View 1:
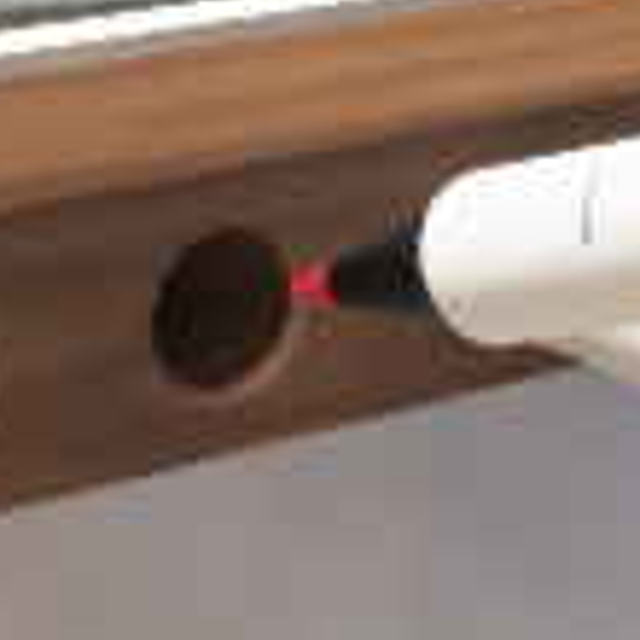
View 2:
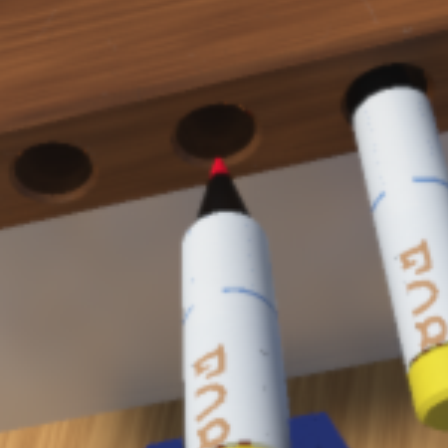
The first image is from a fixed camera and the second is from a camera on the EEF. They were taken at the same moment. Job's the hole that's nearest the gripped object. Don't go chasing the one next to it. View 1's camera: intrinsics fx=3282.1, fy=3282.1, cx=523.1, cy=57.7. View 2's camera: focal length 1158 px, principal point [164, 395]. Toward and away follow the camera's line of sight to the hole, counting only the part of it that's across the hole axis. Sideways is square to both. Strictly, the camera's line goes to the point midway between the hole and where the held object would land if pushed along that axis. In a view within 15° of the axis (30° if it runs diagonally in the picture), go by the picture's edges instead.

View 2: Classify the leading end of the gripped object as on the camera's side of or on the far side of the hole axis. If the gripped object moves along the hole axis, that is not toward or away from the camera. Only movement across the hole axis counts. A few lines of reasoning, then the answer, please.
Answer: View 2: leading end at [219, 161], hole at [216, 137]
View 1: leading end at [298, 290], hole at [230, 312]
Let g be the gap along the axis, d the offset away from view 2's camera, and s the offset to the right in view 2
s ≈ -0.2 mm
In view 2 it looks 4.2 mm out along the axis: 0.74 g + 0.68 d = 4.2
In view 1 it looks -4.0 mm across the axis (down is positive): 0.91 d - 0.41 s = -4.0
Solving: g = 9.8 mm, d = -4.5 mm
Answer: Camera's side

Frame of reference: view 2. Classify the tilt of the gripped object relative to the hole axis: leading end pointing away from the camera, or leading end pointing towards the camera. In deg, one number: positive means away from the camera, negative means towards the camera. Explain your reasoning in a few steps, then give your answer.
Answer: If it were straight, the gripped object would be seen about 49° from end-on
It's seen about 29° from end-on
Its tail end leans 49 - 29 = 20° towards the camera, so its leading end points away from the camera
Answer: 20

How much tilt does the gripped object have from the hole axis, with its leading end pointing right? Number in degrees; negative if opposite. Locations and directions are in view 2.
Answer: 2

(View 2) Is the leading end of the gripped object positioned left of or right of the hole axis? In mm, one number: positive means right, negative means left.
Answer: -0.2

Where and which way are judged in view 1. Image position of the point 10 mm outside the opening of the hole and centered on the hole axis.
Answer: [298, 341]

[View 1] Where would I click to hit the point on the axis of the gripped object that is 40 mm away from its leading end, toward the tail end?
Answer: [594, 240]

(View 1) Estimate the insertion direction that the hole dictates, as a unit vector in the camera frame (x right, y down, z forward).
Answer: [-0.63, -0.19, 0.75]

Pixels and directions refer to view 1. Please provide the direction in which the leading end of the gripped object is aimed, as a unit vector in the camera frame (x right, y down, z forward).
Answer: [-0.60, 0.15, 0.78]

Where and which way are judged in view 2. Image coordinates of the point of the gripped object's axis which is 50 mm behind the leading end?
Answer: [231, 339]

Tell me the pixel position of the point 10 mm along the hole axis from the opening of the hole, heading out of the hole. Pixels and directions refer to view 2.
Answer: [222, 179]

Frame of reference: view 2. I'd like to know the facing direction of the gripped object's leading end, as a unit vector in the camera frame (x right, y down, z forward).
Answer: [0.00, -0.65, 0.76]

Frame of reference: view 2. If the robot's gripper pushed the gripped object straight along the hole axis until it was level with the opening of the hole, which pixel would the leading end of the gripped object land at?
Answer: [213, 120]

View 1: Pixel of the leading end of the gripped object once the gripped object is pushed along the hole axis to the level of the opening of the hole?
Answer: [233, 263]

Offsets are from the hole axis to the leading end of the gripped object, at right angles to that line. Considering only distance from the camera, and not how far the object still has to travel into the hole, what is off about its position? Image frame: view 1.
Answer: It is too close to the camera

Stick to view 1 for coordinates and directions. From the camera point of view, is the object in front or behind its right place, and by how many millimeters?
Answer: In front, 1.9 mm

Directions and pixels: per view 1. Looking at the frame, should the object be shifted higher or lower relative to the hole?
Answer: Lower
